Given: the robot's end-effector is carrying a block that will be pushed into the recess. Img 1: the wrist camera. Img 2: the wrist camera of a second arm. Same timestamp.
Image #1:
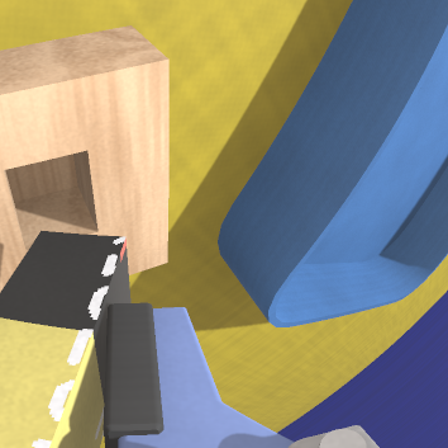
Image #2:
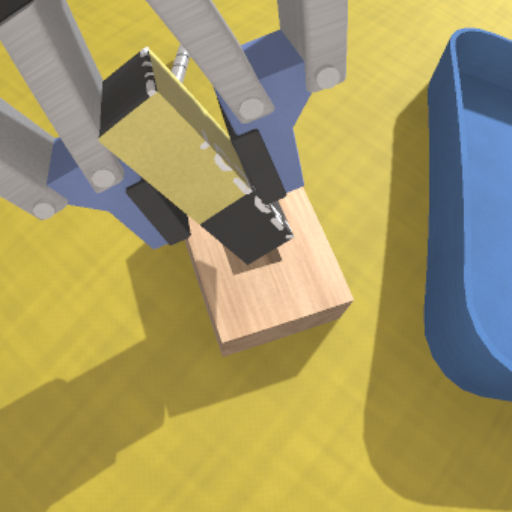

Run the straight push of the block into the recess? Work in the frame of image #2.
No. Swing the block's back end 33.4 deg to the right, pivoting on its tip. Shift the block 3.7 mm to the left and 3.9 mm further from the camera. Then slide it straight in.
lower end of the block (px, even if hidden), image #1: (89, 279)
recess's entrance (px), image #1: (54, 204)
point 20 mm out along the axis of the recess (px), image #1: (83, 283)
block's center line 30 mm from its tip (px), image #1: (30, 417)
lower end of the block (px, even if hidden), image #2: (261, 224)
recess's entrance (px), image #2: (246, 237)
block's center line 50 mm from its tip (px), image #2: (138, 103)
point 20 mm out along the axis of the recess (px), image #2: (249, 202)
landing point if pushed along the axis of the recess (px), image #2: (257, 250)
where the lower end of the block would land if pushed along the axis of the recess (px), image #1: (66, 220)
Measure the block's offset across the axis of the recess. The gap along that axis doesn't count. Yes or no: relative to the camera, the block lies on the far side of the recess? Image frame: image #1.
Yes
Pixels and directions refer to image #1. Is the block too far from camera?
Yes
